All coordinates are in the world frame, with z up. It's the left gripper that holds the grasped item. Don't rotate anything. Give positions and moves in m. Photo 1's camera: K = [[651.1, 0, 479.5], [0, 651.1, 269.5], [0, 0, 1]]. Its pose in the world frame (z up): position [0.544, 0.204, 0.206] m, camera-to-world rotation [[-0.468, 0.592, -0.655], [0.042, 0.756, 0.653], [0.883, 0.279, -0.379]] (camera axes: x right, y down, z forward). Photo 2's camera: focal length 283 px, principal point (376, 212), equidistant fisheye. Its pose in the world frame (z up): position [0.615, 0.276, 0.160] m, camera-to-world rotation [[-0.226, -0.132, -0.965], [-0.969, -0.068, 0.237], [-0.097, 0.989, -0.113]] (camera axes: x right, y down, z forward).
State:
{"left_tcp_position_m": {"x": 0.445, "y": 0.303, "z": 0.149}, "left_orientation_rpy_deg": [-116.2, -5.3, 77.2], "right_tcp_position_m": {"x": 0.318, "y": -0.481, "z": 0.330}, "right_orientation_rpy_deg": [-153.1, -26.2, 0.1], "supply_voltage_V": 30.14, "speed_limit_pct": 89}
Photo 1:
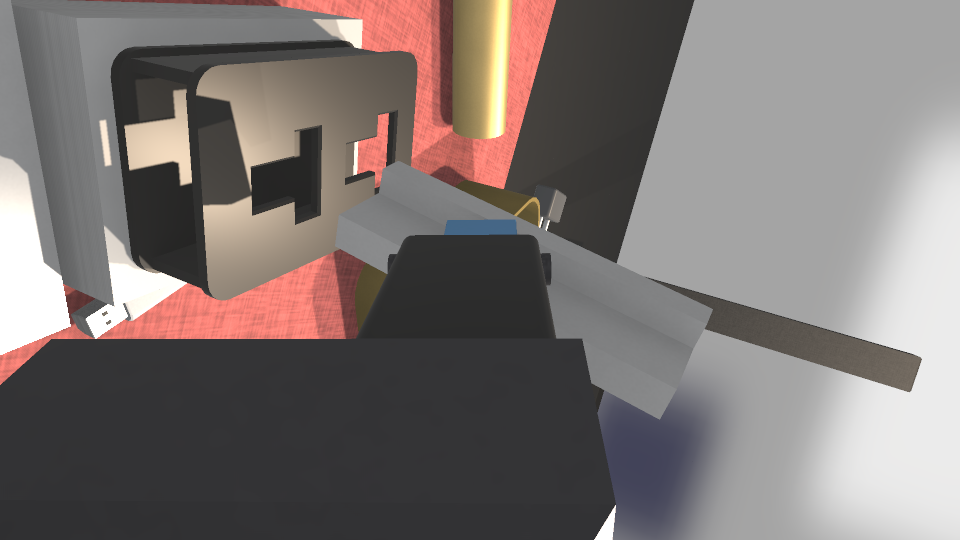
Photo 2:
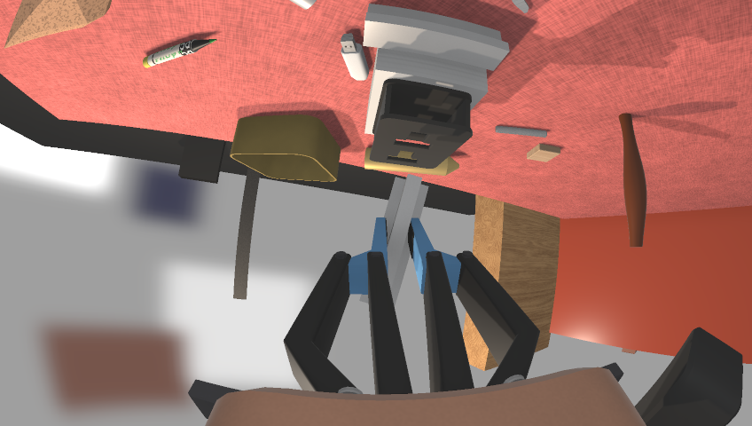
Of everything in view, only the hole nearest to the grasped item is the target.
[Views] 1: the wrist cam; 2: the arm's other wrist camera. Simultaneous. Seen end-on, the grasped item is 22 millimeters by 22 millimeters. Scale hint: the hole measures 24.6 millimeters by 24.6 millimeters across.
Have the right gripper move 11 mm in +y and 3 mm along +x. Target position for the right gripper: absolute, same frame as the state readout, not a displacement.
{"x": 0.321, "y": -0.470, "z": 0.330}
